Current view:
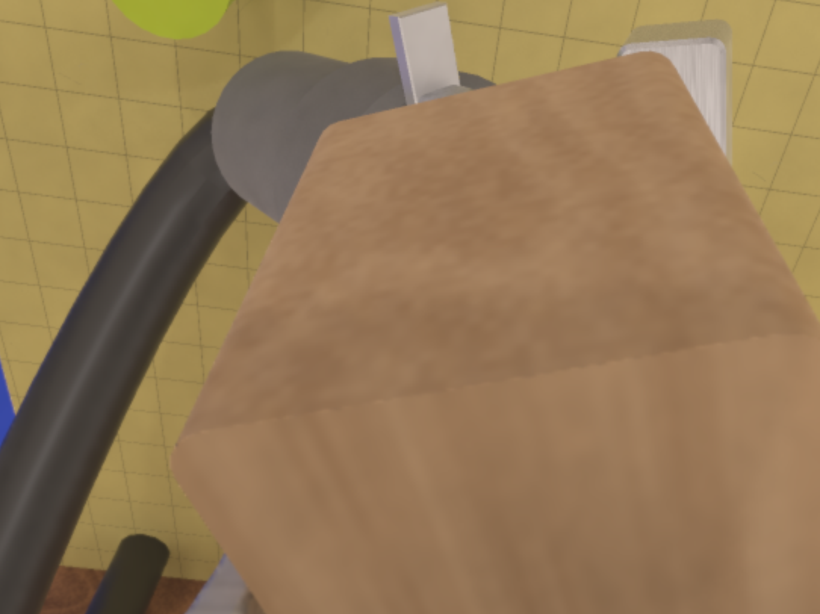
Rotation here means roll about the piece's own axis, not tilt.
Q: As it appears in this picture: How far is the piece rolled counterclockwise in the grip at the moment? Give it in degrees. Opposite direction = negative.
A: 12.3
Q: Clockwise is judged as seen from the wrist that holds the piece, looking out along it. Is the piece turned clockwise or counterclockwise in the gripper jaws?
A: counterclockwise
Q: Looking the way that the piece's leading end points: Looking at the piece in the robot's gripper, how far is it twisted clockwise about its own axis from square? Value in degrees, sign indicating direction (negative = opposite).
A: -12.3
